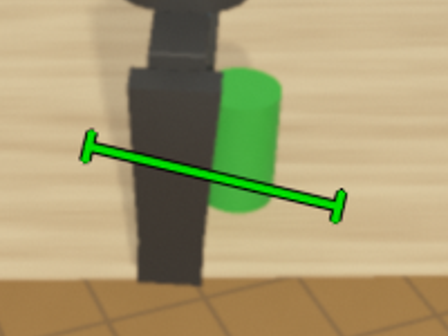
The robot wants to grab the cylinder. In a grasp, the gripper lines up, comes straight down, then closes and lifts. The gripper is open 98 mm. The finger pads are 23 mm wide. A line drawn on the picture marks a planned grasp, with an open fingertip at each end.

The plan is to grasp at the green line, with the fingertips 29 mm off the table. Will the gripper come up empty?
Yes.
